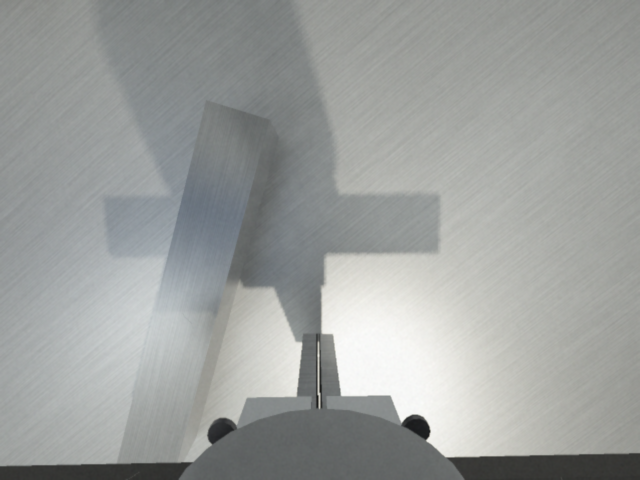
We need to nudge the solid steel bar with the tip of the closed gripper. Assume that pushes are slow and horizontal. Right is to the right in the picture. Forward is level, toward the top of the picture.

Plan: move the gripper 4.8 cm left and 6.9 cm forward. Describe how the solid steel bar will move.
It slides, and turns counterclockwise by about 20° (seen from above).

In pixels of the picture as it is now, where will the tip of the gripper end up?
(183, 180)

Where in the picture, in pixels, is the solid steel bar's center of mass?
(200, 296)

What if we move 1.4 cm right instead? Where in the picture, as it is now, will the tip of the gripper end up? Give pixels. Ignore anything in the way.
(354, 362)

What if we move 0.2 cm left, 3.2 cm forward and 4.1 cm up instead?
(310, 325)

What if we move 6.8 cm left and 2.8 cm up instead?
(81, 415)

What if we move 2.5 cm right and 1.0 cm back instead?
(384, 386)
